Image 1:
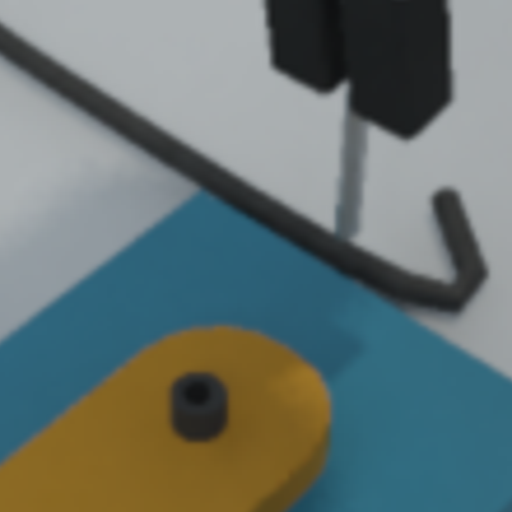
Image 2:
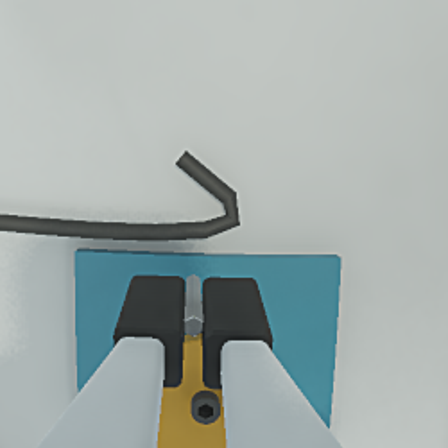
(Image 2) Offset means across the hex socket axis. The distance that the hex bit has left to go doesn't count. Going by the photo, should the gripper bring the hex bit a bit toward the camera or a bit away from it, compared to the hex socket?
A bit away from the camera, 31 mm.
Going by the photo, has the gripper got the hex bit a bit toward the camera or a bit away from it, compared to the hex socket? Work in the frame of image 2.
A bit toward the camera, 31 mm.
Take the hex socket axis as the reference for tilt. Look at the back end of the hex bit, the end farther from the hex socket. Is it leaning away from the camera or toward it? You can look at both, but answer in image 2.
Toward it
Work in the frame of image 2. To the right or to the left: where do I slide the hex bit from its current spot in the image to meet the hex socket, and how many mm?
To the right, 2 mm
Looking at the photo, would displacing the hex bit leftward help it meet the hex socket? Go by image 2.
No
